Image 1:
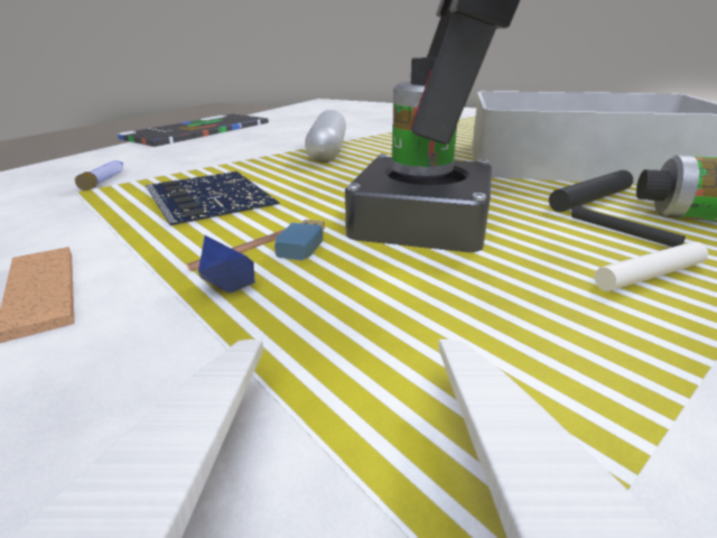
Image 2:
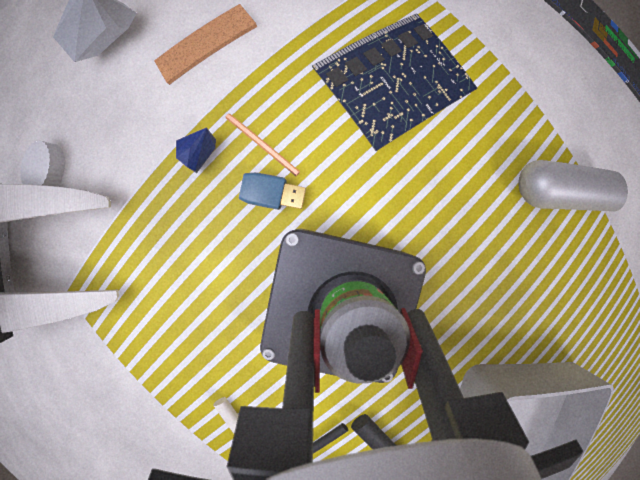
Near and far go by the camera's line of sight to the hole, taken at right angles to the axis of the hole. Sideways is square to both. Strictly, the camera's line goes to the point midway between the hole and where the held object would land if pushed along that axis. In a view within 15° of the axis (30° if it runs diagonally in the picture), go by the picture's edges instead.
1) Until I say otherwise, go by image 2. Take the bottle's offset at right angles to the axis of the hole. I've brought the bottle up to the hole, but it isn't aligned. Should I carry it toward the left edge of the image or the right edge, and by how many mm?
The left edge, 1.2 mm
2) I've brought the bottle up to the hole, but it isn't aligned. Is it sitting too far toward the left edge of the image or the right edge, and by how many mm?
The right edge, 1.2 mm
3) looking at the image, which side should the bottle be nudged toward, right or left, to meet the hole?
left
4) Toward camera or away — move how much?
2.5 mm away from the camera.
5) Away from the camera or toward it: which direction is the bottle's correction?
Away from the camera.
